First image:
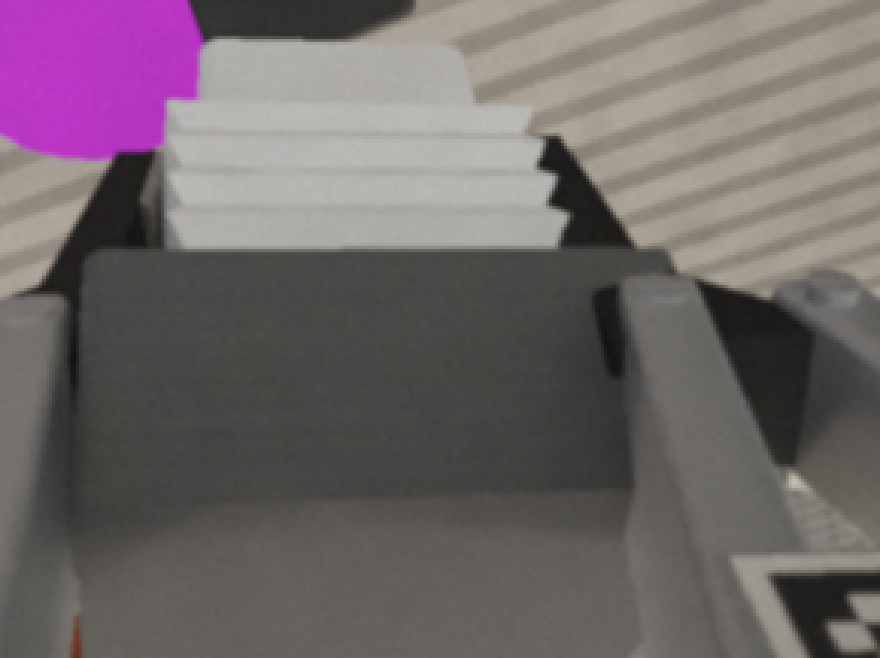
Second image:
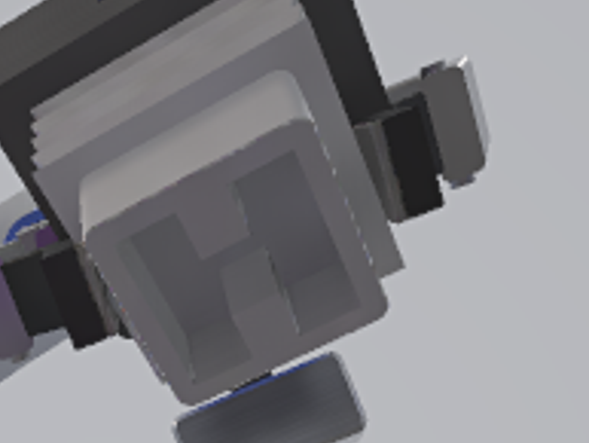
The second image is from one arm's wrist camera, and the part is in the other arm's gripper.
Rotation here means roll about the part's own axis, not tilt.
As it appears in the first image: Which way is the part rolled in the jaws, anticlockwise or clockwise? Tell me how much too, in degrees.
Clockwise, 9 degrees
